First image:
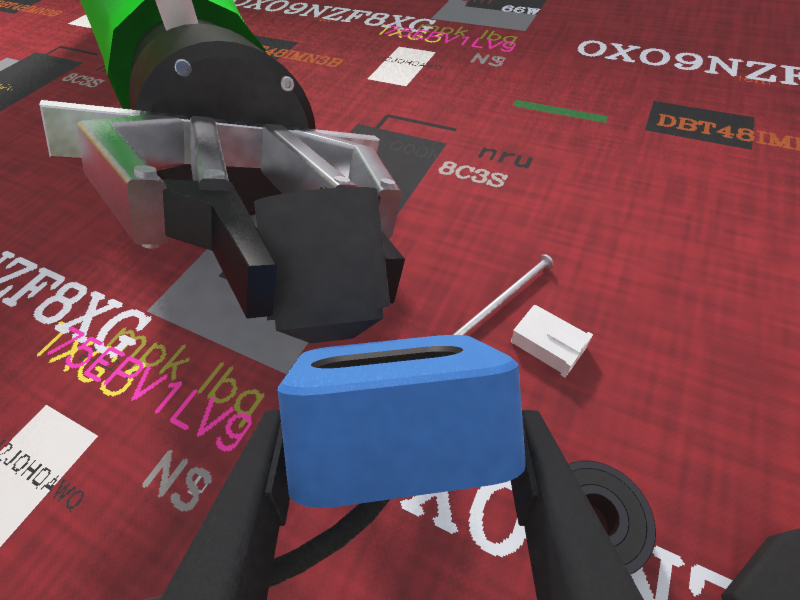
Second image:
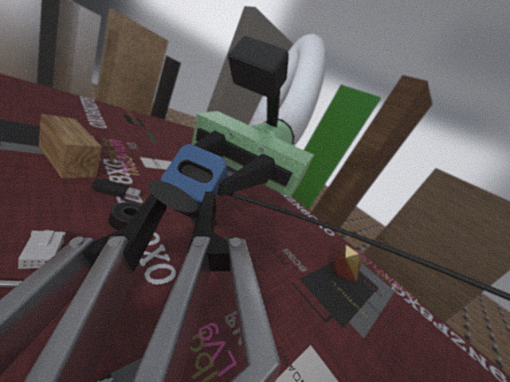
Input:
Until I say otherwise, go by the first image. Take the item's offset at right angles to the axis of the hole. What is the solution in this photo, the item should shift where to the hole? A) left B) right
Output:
B

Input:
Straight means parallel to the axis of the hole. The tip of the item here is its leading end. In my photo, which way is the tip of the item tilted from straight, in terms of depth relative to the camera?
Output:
Toward the camera

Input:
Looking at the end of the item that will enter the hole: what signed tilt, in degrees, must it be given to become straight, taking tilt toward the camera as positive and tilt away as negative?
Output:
-5°

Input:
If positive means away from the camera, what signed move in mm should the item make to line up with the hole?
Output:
-24.6 mm

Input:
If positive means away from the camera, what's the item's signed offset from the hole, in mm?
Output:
+24.6 mm

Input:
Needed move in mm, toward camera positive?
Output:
24.6 mm
